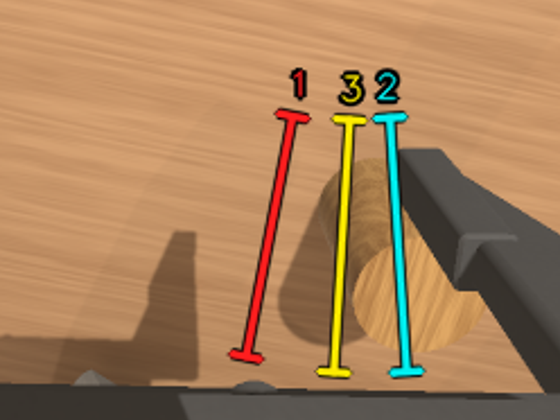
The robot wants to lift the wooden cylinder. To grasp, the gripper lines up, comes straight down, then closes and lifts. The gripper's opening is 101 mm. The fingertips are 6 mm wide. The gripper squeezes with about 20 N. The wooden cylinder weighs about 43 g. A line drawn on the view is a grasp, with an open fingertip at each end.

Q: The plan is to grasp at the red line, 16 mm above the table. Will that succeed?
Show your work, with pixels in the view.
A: Open fingertips: (246, 356) and (292, 116)
Way in: clear.
Between the pads: nothing. They close 17 mm to the side of it.
Answer: No.
